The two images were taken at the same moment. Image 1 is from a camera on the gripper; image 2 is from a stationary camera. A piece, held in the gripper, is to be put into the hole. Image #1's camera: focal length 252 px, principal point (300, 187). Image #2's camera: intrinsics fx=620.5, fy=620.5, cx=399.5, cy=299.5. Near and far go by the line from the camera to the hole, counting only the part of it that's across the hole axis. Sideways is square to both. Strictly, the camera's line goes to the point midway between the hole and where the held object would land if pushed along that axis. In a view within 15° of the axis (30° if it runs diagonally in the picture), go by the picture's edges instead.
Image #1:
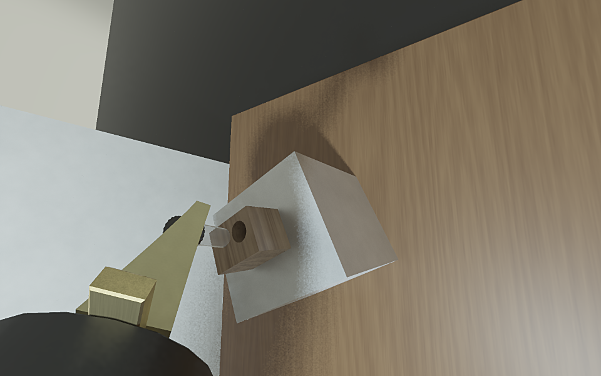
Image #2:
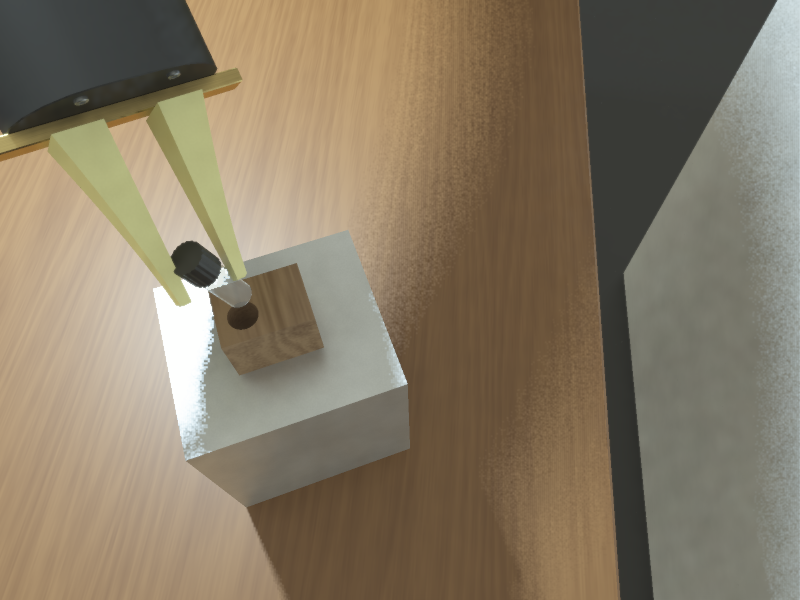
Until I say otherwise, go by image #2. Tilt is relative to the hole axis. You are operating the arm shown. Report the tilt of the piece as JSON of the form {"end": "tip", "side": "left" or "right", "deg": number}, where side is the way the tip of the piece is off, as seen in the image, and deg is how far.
{"end": "tip", "side": "right", "deg": 18}

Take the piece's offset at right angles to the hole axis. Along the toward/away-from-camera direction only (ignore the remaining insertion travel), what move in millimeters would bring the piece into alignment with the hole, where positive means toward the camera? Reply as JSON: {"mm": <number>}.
{"mm": 2.6}

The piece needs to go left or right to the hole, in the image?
Left

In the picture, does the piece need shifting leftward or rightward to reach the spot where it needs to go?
It needs shifting leftward.

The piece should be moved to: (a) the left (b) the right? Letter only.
a
